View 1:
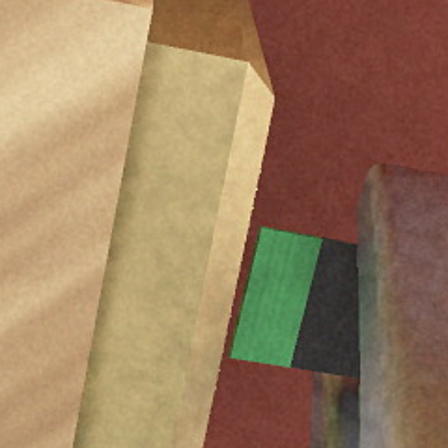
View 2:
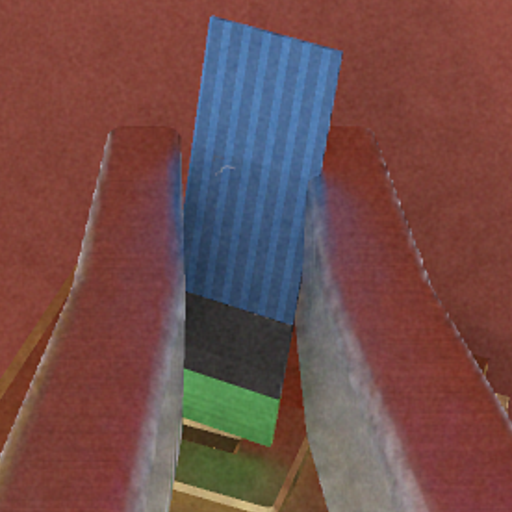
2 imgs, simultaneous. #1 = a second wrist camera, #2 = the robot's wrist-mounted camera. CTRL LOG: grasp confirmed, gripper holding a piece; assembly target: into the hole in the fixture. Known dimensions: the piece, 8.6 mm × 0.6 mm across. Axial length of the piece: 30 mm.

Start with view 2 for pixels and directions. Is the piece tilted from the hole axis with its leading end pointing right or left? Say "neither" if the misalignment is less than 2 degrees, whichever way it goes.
Left

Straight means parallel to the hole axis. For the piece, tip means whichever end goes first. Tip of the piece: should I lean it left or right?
Right.

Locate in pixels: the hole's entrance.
(173, 425)

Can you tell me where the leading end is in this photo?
(213, 425)

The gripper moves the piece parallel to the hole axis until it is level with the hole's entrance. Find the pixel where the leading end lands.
(212, 436)

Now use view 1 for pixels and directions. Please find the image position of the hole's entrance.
(237, 244)

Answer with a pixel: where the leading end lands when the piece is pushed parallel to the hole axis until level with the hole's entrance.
(228, 289)

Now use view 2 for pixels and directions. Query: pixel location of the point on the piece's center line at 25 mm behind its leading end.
(264, 103)

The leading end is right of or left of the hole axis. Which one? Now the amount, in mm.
Right, 2.8 mm

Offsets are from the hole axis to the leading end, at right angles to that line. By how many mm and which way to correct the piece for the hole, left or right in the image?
2.8 mm left

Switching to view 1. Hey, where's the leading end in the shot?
(245, 292)

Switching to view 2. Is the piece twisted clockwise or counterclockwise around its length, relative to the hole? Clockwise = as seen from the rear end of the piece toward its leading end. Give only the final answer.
Clockwise

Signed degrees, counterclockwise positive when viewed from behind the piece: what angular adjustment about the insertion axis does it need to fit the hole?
+2.2

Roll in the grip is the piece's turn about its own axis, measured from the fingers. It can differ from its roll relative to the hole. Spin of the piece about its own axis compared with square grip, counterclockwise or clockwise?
Clockwise

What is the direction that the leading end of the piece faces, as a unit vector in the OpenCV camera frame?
[-0.11, 0.84, 0.53]

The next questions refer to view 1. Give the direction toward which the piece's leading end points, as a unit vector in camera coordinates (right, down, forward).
[-0.93, -0.15, -0.33]

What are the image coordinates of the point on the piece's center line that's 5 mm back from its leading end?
(319, 305)

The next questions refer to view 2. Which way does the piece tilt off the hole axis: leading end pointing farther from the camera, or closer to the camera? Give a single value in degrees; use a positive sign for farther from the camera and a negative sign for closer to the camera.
-8.8

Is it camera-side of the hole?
Yes.

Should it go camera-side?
No.

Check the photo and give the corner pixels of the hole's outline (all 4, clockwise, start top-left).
(114, 401), (240, 436), (233, 450), (106, 415)

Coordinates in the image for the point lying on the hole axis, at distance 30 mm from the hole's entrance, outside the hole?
(180, 68)

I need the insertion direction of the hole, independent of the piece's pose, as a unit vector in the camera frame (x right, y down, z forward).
[0.00, 0.76, 0.65]
